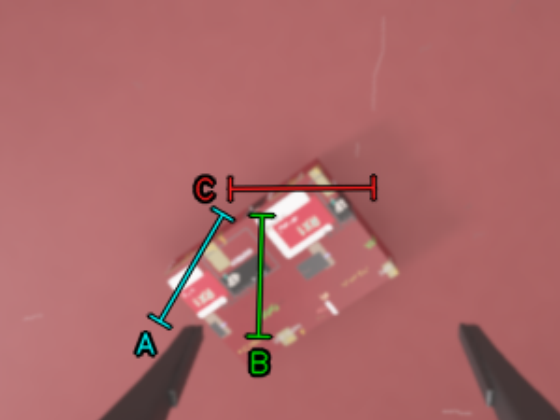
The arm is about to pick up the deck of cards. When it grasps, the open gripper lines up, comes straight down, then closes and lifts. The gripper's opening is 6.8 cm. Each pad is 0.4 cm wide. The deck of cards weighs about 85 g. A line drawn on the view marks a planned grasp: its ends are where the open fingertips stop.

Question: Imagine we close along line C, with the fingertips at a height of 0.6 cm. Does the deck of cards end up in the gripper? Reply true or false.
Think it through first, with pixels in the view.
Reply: Open fingertips: (230, 189) and (373, 187)
Way in: clear.
The fingers overlap it by 1.2 cm from their tips.
They meet a corner or a slope.
That's too steep for friction to hold.
Answer: false
